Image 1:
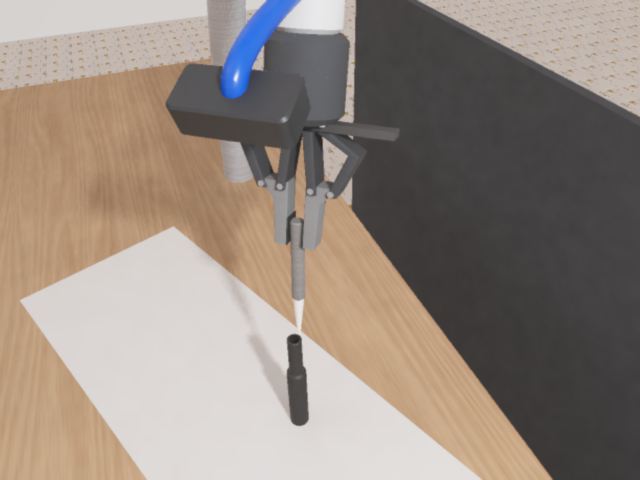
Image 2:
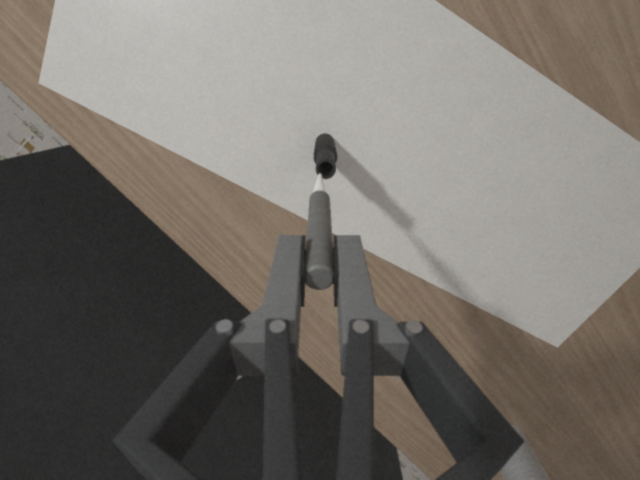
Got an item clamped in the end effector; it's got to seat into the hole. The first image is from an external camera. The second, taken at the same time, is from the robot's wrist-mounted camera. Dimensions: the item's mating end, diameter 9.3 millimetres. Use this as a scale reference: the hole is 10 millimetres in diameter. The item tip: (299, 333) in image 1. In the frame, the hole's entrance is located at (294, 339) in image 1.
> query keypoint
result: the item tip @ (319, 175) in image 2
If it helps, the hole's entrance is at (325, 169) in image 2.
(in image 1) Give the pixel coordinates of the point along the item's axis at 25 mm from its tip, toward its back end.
(298, 311)

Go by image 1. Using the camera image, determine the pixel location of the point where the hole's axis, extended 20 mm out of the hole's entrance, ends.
(293, 323)

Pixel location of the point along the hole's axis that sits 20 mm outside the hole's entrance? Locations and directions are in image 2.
(326, 176)

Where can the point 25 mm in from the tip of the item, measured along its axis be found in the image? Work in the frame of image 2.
(319, 189)

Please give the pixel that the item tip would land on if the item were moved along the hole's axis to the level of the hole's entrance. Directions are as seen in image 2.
(319, 173)

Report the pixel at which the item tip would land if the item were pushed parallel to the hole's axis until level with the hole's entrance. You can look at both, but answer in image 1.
(299, 338)

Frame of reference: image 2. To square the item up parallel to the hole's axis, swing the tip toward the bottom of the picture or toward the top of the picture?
down

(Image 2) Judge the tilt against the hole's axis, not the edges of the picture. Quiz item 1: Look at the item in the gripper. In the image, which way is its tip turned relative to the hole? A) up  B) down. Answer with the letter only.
A

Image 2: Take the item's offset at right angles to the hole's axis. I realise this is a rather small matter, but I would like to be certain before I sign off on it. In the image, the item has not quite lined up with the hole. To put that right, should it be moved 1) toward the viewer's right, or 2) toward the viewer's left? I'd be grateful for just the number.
1

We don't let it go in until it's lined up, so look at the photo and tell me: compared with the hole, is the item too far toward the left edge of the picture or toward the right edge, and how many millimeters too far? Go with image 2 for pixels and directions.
Toward the left edge, 3.8 mm

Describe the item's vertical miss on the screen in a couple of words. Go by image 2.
Too far down

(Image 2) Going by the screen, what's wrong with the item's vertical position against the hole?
It's low

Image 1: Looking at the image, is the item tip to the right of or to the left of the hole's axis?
right

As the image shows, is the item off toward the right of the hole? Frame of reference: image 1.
Yes
